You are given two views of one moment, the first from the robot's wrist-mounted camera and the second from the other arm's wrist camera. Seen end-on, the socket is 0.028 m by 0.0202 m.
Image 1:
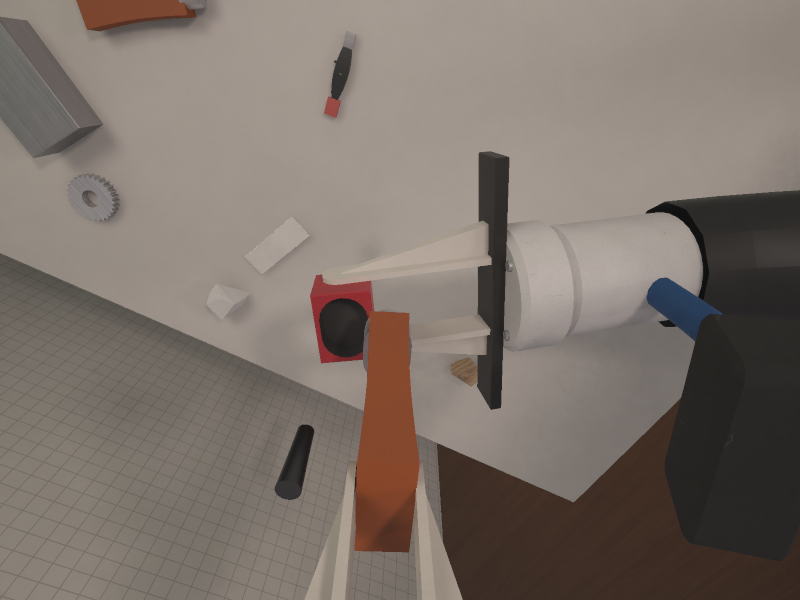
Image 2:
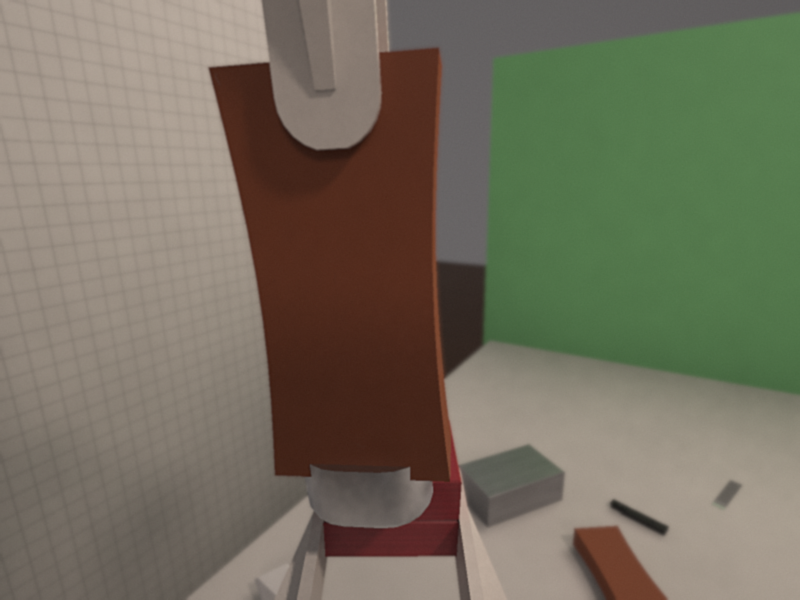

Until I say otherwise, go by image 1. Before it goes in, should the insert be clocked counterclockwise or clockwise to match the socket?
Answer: counterclockwise

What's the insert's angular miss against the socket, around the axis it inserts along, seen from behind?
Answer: 7 degrees clockwise

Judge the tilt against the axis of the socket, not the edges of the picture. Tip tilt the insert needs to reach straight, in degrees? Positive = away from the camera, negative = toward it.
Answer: +4°

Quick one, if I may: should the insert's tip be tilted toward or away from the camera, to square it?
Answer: Away

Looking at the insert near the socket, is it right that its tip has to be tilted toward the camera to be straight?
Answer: No

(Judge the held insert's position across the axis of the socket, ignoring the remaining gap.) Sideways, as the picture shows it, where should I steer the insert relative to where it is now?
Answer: Further left

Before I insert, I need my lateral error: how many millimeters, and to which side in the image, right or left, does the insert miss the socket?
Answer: 18 mm, right

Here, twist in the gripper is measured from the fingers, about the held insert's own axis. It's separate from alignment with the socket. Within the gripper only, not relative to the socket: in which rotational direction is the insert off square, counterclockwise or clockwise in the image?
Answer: Clockwise

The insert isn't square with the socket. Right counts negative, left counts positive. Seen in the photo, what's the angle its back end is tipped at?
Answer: 2°

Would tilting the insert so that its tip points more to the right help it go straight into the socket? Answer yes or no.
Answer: no

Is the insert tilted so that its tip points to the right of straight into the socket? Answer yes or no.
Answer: yes

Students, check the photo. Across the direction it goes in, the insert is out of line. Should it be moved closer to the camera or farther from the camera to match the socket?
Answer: Closer
